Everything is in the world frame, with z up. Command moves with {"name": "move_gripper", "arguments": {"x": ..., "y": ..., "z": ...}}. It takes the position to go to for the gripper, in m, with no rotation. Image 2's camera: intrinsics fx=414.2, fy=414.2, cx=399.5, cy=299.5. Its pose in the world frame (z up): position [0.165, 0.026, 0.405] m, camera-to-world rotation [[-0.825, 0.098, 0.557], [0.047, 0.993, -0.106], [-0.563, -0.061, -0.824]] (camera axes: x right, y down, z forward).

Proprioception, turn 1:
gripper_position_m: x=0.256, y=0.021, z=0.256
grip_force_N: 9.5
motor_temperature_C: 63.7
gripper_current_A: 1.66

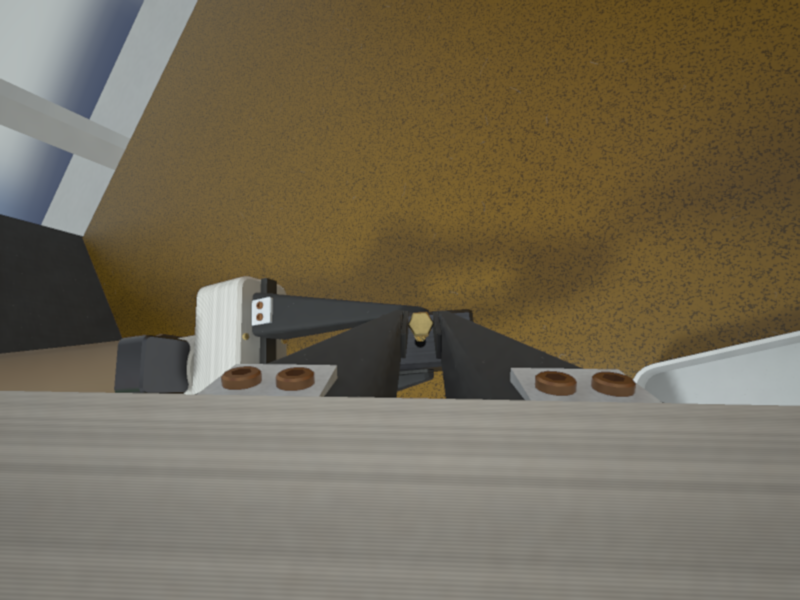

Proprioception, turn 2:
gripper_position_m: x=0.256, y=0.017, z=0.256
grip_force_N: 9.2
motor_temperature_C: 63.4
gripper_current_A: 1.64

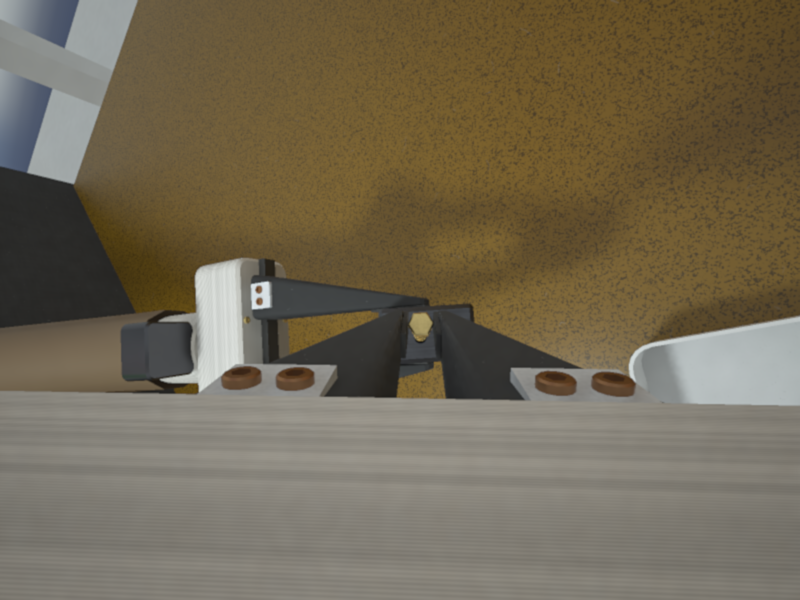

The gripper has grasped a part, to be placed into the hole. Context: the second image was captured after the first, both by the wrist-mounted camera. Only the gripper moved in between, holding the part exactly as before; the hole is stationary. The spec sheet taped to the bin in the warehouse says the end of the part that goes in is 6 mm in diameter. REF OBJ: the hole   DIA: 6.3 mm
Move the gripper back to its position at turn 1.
{"name": "move_gripper", "arguments": {"x": 0.256, "y": 0.021, "z": 0.256}}
